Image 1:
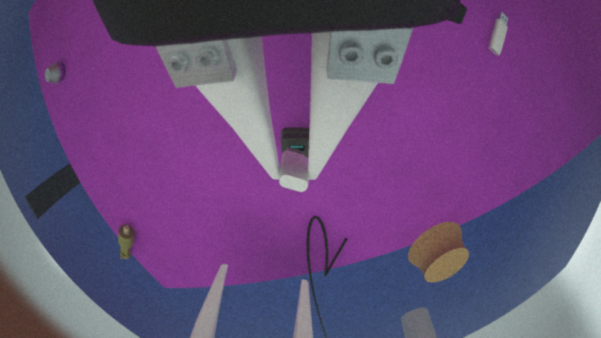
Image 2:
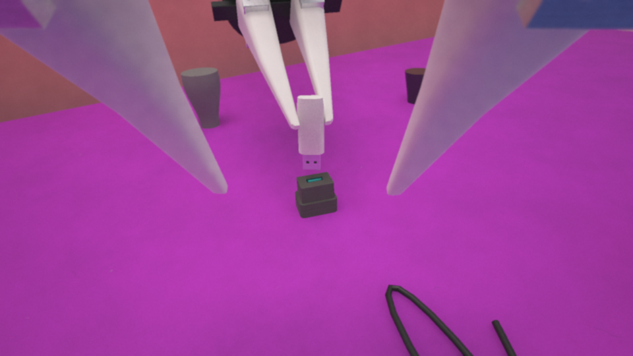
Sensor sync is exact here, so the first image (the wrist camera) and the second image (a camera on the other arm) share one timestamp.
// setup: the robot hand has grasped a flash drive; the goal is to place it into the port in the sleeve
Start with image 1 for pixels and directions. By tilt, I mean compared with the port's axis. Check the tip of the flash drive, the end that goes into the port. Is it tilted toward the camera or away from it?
Away from it

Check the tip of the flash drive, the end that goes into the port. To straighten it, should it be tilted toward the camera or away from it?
Toward the camera

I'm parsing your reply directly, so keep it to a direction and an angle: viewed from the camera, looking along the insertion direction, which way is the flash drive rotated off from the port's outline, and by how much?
clockwise 19°

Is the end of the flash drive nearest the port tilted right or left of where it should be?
left

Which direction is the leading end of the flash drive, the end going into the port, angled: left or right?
left

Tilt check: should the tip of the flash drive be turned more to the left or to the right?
right

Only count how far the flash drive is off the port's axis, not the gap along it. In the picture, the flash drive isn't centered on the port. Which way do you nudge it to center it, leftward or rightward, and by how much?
Rightward, 1.6 mm

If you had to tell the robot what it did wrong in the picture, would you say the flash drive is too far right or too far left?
I'd say it's too far left.

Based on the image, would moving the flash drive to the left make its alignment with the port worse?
Yes

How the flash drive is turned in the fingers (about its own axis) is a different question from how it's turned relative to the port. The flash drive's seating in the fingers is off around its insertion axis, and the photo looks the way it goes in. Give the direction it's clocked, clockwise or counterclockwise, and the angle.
clockwise, 19°

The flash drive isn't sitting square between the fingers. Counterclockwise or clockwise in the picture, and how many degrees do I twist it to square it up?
Counterclockwise, 19°
